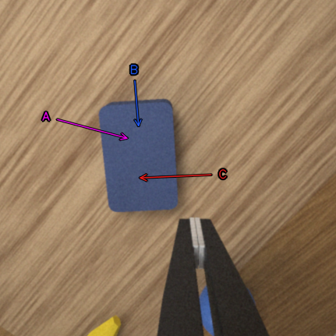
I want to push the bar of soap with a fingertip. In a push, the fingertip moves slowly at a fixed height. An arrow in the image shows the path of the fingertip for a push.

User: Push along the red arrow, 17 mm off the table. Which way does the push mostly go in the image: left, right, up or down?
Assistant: left

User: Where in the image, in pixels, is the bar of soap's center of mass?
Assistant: (140, 154)

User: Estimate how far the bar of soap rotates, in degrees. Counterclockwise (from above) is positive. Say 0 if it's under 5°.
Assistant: -30
